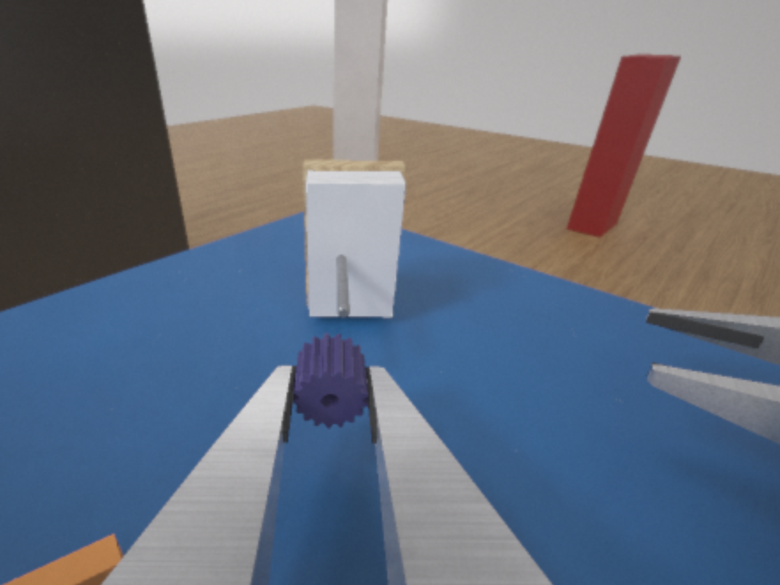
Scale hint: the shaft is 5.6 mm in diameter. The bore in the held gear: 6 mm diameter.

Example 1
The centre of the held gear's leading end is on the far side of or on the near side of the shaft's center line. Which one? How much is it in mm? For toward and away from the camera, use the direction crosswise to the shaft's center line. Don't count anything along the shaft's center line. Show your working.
Leading end at (330,361), shaft at (343,313)
Gap along the axis ≈ 32.9 mm
Pushed straight on, it lands at (330,314)
Its miss has a component of 0.6 px to the far side
Scale that way ≈ 2.05 px/mm
Offset = 0.6 / 2.05 = 0.3 mm
So: 0.3 mm to the far side
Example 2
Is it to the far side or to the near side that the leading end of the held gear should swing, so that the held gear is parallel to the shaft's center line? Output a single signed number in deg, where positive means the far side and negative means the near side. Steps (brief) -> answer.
If it were straight, the held gear would be seen about 37° from end-on
It's seen about 37° from end-on
Its rear end leans 37 - 37 = 0°
So: 0
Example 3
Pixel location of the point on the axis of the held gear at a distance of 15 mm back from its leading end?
(330,388)
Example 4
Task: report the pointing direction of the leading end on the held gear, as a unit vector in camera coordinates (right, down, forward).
[0.01, -0.59, 0.81]
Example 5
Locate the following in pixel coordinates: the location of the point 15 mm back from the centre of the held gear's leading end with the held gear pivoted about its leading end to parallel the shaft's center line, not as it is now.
(330,388)
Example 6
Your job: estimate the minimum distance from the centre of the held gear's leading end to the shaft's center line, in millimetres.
5.4
